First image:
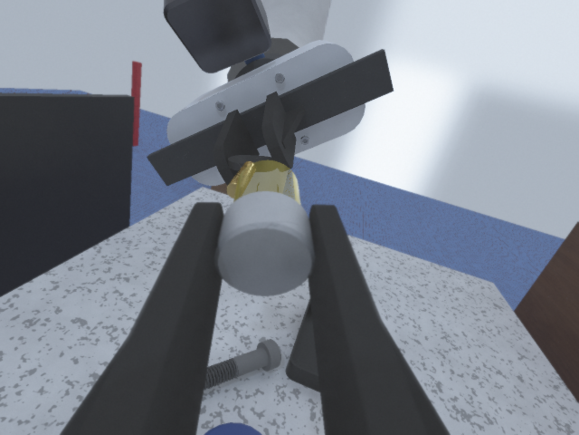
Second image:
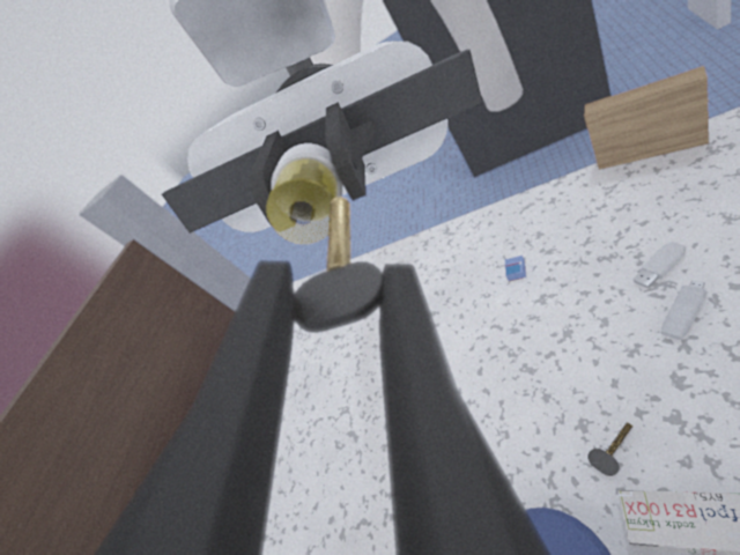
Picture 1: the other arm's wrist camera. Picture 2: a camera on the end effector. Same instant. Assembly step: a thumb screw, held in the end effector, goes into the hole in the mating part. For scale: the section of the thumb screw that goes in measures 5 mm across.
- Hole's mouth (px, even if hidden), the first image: [267, 187]
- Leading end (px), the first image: [234, 191]
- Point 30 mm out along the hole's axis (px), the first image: [269, 146]
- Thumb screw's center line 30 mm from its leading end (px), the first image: [252, 164]
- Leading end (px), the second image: [340, 205]
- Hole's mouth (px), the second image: [302, 213]
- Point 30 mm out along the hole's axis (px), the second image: [288, 275]
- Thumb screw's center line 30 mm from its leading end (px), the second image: [337, 292]
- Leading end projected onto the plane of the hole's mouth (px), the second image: [340, 204]
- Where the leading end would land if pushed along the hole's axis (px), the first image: [234, 192]
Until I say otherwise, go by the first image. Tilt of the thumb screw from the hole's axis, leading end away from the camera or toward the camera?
Toward
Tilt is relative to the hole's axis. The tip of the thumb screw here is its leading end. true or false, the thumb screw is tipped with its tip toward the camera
true
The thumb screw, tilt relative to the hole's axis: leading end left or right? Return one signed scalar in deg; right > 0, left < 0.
-7
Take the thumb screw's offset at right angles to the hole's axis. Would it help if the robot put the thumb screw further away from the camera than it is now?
No
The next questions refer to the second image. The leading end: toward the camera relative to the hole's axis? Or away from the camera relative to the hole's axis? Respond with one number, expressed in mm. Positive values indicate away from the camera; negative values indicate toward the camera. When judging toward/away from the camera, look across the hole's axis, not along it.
-4
